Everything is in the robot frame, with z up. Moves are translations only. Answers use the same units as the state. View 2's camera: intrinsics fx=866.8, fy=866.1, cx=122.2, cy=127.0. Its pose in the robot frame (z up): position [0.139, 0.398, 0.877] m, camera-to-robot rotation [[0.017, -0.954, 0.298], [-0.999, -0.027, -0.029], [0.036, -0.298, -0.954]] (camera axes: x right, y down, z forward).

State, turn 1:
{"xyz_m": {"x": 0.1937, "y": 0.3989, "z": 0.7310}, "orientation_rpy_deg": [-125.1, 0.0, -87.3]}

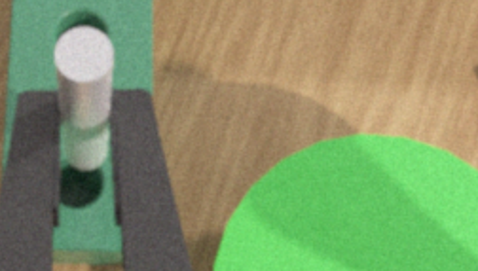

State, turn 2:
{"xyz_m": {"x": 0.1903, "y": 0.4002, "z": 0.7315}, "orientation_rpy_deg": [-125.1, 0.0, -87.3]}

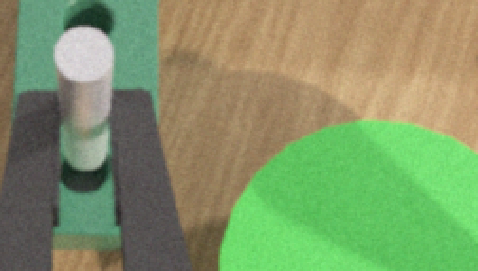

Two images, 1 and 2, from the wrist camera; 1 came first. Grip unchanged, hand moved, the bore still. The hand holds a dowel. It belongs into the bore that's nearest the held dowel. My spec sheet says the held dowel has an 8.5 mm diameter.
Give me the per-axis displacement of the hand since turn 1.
{"x": -0.0034, "y": 0.0013, "z": 0.0005}
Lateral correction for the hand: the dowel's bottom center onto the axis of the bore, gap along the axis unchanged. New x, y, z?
{"x": 0.1897, "y": 0.4008, "z": 0.7315}
